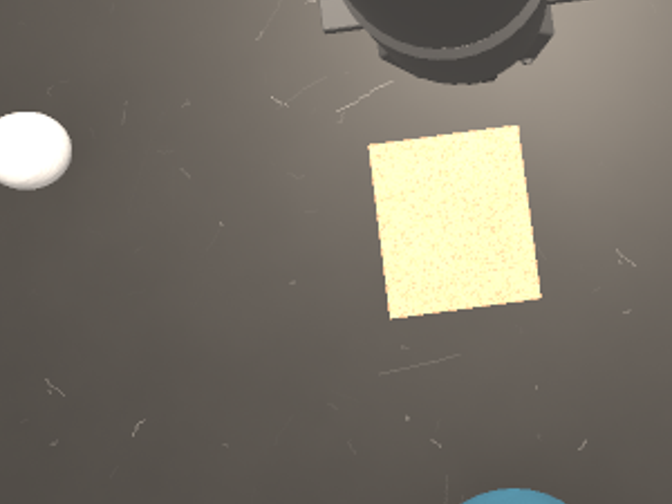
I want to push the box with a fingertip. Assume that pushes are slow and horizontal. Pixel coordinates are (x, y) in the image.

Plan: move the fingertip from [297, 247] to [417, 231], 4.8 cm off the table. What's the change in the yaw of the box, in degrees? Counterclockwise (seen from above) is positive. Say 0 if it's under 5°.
0
